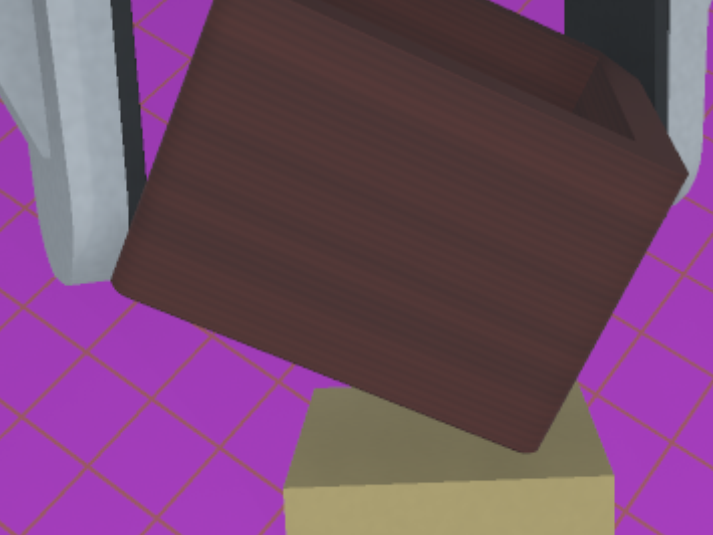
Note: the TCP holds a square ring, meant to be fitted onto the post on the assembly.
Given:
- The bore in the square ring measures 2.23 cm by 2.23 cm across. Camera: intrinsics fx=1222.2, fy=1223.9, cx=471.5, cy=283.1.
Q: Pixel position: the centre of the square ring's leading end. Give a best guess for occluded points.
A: (348, 287)

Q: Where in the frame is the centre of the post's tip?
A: (447, 426)

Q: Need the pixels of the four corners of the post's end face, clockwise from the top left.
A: (314, 388), (576, 378), (614, 475), (282, 488)

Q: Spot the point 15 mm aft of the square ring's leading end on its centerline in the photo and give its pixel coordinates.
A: (431, 101)

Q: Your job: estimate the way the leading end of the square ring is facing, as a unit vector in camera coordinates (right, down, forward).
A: [-0.41, 0.84, 0.36]

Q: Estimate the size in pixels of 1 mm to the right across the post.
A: 13.4

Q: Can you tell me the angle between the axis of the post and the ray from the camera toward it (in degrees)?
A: 71

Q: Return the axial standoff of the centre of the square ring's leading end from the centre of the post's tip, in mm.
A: 10.9

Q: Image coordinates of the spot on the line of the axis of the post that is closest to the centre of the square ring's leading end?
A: (442, 283)

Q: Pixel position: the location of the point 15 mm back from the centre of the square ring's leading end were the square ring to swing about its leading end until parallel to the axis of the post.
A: (337, 76)

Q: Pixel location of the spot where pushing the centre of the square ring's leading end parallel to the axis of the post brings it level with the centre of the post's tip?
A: (355, 431)

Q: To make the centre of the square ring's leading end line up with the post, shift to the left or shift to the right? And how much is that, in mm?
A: 6.8 mm right

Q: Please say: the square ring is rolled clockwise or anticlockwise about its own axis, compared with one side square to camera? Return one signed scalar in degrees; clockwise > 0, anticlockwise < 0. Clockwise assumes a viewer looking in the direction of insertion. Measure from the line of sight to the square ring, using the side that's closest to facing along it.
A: -5

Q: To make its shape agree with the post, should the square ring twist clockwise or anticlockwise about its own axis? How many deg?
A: 1° clockwise

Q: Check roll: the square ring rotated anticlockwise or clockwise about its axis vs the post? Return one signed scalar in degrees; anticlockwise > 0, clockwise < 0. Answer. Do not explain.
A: 1

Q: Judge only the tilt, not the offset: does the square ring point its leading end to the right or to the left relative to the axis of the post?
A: left

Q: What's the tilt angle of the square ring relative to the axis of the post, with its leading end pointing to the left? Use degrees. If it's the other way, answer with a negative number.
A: 25

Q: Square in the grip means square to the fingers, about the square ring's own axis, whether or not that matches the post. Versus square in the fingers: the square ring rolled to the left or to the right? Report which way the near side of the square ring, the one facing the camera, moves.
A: left

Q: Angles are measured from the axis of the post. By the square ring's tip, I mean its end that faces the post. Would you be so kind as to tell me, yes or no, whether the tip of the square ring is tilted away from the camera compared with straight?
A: Yes

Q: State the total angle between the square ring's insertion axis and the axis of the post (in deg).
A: 28
